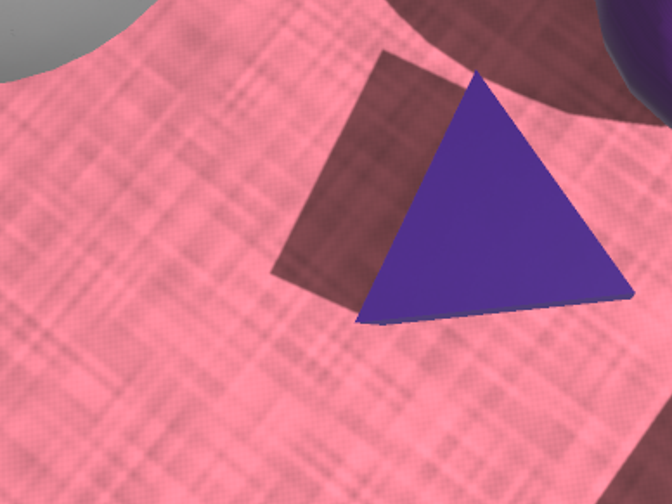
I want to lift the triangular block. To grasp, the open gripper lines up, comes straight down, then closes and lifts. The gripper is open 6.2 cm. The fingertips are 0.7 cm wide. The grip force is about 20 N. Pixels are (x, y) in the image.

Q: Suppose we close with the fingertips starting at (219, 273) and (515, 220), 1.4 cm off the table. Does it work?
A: No
